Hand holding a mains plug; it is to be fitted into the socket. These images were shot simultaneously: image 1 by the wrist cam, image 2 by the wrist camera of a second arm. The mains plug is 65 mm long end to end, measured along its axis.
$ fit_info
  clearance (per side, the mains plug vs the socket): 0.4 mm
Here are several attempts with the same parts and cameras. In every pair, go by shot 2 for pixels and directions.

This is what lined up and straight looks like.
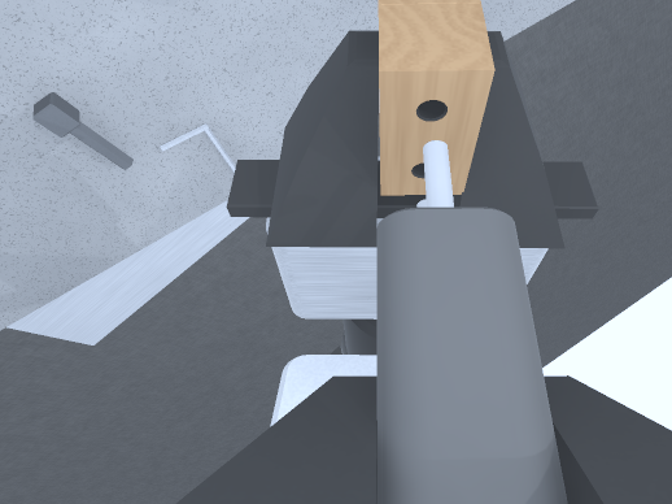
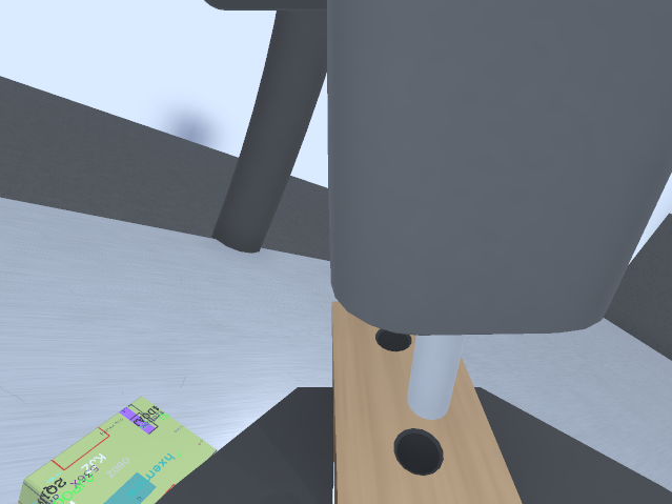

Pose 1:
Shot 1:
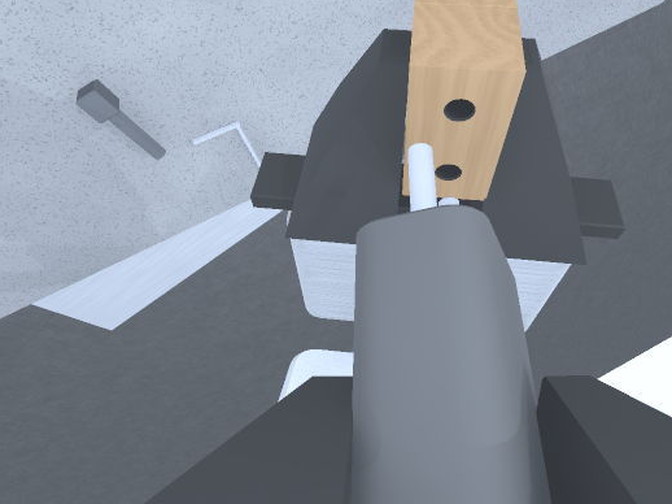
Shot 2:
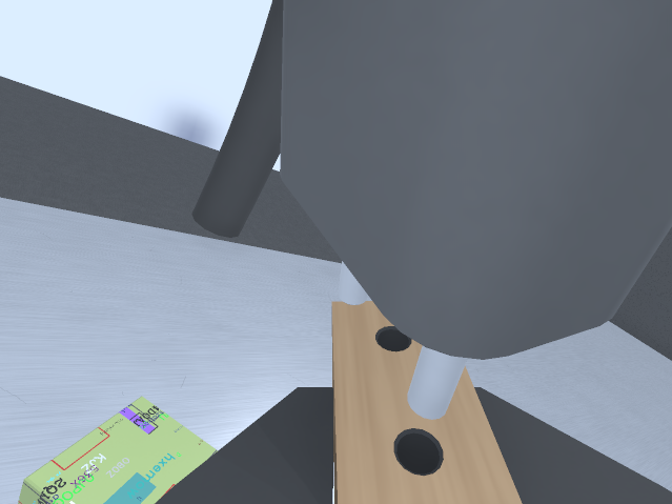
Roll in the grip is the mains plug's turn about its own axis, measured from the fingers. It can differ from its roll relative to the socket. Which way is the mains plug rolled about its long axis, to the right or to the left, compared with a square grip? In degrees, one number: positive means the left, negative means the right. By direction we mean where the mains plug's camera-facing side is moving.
-22
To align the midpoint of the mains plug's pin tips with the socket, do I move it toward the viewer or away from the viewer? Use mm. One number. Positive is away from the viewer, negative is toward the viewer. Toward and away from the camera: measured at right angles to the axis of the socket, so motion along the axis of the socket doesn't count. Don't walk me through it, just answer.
1.1
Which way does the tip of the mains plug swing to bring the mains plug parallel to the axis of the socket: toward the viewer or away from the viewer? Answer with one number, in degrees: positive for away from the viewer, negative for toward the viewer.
0
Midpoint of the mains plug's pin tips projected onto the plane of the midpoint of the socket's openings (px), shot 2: (379, 387)
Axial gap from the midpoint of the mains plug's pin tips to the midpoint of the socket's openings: 8.5 mm

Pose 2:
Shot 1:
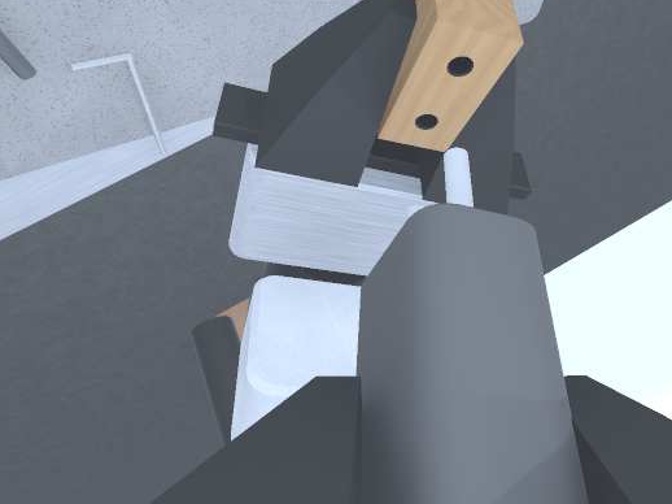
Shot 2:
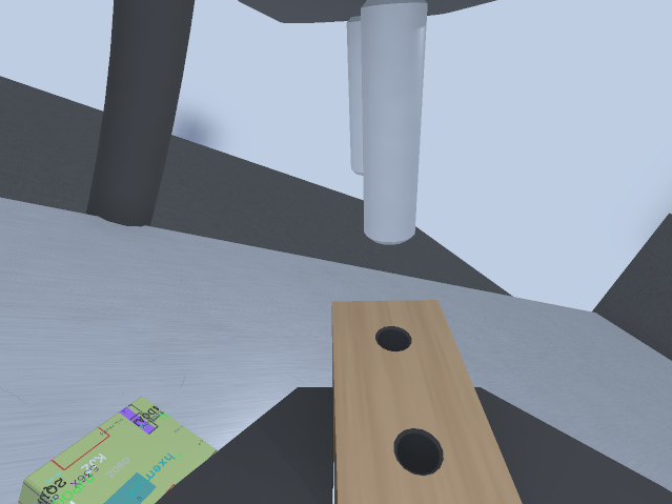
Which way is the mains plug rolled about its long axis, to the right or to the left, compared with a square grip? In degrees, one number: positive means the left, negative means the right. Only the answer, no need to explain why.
19
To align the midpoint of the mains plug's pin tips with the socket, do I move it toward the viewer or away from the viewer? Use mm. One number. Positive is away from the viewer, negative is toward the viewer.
-1.2
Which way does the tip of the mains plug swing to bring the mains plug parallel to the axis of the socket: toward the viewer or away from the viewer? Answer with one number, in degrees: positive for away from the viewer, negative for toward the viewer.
2
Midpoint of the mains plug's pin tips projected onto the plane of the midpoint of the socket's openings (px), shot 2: (365, 373)
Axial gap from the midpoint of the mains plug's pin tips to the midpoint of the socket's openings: 27.6 mm

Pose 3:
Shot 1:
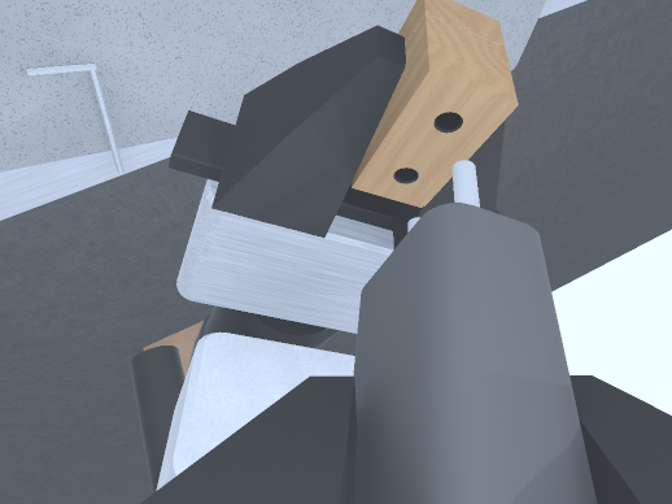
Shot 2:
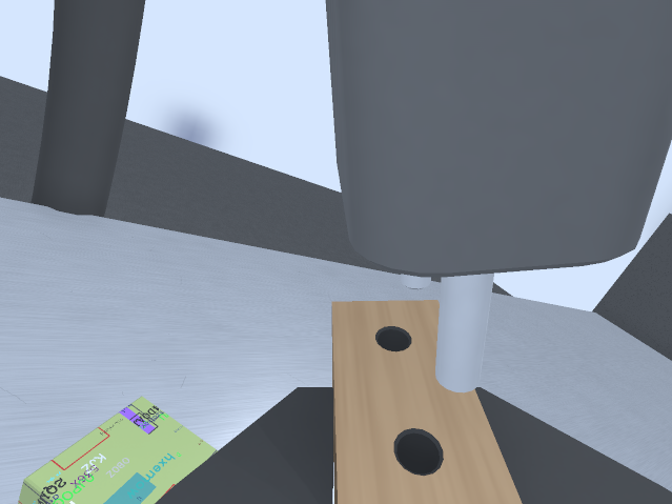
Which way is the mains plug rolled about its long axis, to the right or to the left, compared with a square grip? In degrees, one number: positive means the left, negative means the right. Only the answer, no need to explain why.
24
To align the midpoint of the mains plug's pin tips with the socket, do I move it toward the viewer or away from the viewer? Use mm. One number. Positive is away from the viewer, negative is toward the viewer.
-0.9
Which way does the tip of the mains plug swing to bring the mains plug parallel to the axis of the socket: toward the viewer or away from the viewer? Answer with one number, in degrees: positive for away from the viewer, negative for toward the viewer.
2
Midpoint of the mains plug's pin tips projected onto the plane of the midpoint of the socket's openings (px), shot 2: (421, 385)
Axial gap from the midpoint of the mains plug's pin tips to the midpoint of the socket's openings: 11.5 mm

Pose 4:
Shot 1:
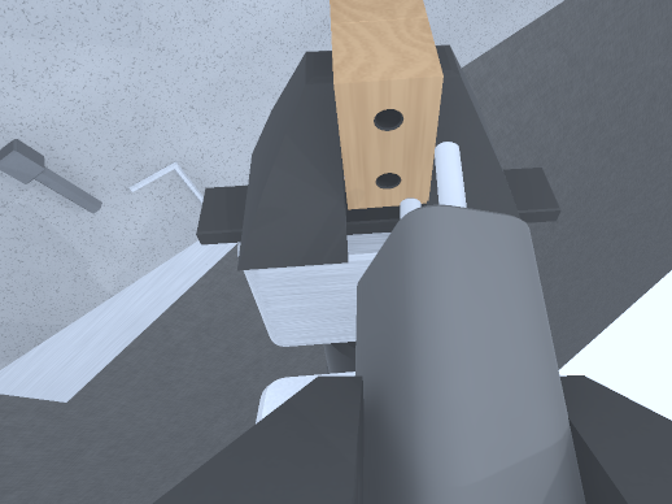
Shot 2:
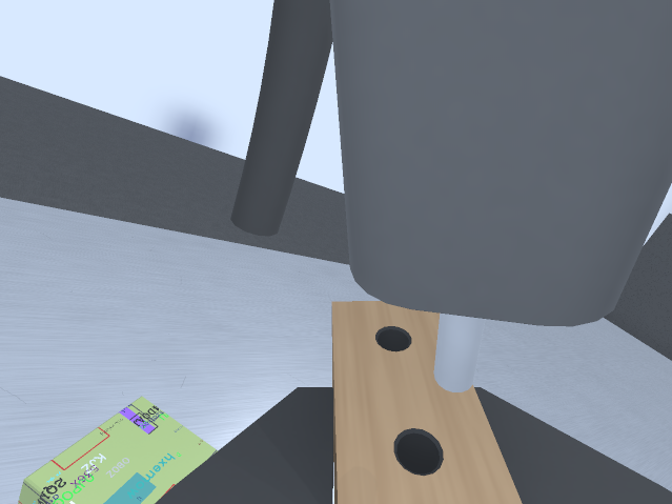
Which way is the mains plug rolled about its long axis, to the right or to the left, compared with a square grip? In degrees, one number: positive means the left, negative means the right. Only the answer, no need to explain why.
17
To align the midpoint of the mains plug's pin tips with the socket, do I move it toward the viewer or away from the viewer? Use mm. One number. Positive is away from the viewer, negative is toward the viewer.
-4.9
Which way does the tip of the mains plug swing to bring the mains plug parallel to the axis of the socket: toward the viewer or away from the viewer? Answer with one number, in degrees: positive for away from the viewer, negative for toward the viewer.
-5
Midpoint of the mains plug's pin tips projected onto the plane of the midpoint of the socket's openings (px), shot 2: (444, 369)
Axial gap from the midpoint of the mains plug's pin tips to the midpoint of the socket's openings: 9.5 mm
